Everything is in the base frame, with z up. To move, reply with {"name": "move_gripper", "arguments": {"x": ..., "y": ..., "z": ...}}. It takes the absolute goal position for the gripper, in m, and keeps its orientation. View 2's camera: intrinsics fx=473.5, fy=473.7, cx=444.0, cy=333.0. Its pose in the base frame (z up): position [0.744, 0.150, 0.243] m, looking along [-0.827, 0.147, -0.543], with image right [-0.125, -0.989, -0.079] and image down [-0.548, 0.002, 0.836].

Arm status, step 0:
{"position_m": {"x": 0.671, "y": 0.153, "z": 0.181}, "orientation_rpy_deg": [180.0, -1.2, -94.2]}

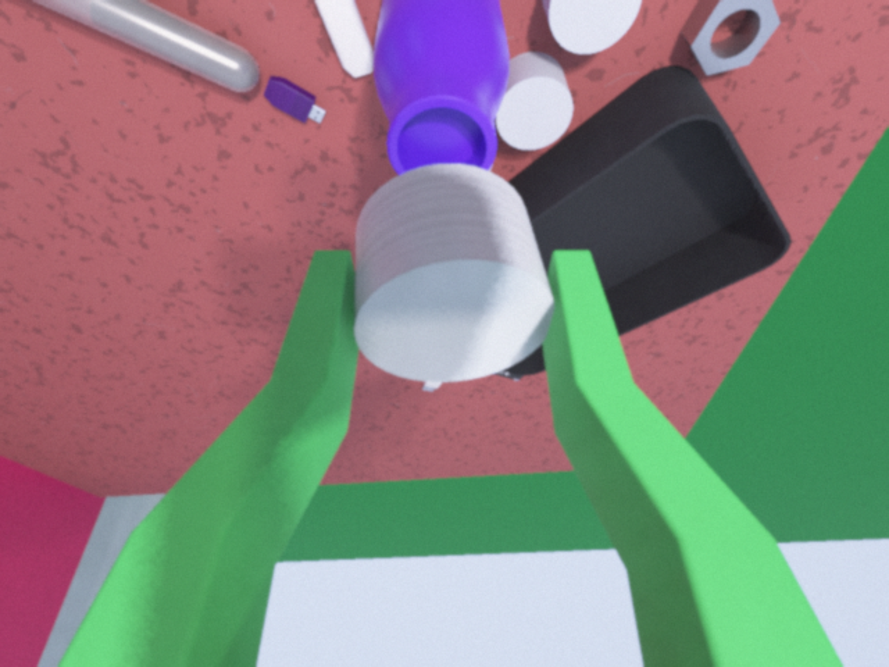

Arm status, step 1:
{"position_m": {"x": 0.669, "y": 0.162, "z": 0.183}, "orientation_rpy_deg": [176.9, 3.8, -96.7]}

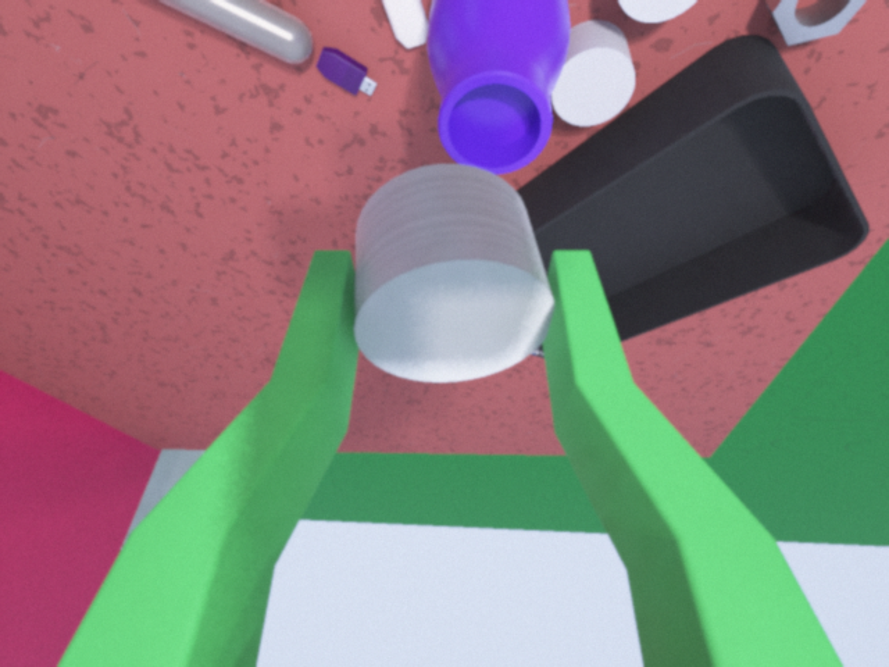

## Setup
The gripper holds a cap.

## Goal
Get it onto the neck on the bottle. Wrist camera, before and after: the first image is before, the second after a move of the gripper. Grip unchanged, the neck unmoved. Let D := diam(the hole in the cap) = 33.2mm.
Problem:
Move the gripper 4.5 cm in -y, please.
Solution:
{"name": "move_gripper", "arguments": {"x": 0.669, "y": 0.117, "z": 0.183}}

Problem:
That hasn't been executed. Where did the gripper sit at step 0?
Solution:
{"x": 0.671, "y": 0.153, "z": 0.181}
